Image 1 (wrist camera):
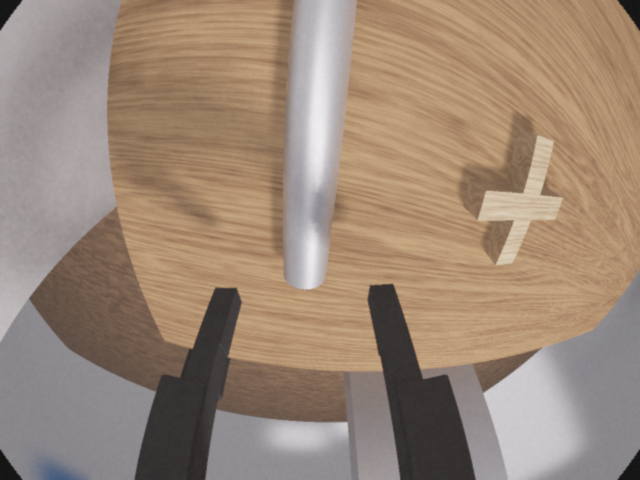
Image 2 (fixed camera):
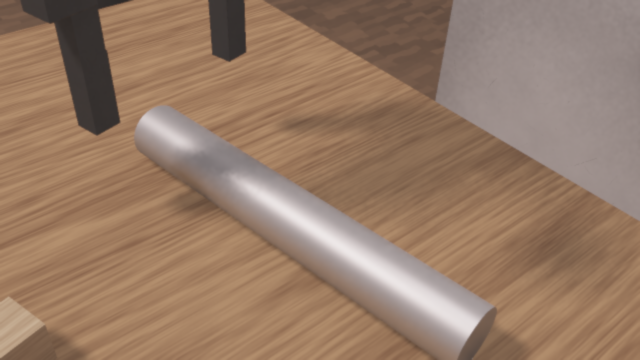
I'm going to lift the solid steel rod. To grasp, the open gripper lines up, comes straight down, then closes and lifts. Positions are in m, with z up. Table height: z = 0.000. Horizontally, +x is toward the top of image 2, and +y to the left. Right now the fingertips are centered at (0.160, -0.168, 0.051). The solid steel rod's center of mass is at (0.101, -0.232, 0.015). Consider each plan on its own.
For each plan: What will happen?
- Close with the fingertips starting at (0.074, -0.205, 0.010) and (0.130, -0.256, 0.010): It's held firmly, and lifts cleanly.
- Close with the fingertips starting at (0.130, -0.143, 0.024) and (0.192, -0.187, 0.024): It slips out of the fingers as they lift.
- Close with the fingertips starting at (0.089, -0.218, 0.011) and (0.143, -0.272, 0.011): It's held firmly, and lifts cleanly.
